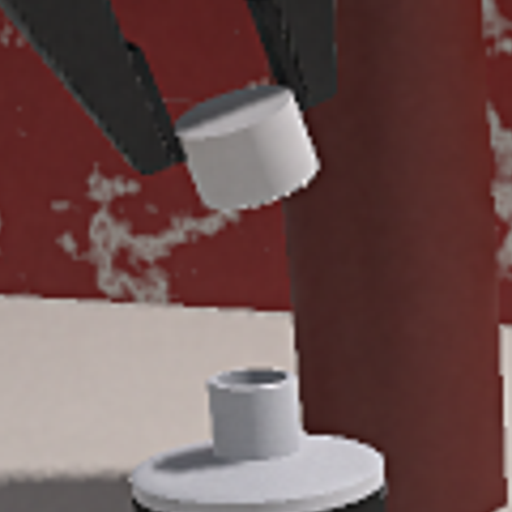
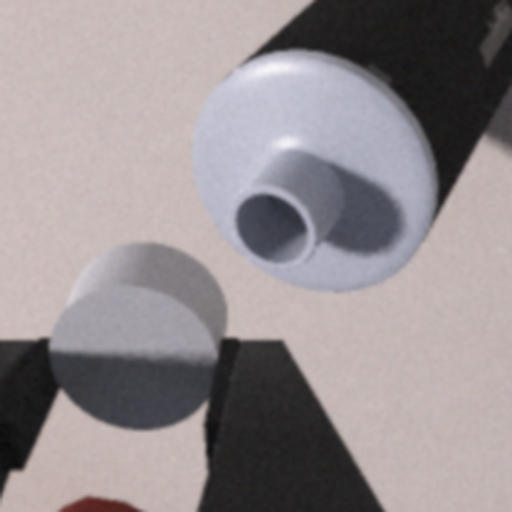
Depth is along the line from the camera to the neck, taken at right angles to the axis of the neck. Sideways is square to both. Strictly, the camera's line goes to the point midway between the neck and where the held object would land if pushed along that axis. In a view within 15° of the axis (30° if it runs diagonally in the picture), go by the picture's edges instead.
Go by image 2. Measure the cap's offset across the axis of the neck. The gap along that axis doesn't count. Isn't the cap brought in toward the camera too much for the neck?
Yes

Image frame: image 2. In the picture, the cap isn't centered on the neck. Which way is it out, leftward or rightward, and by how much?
Leftward, 6 mm

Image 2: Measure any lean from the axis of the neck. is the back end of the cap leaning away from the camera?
no

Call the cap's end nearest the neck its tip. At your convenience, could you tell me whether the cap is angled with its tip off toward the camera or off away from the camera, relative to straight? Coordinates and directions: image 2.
Away

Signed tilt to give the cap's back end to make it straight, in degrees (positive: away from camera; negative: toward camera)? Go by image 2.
+18°

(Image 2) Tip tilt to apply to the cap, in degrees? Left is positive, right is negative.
-11°
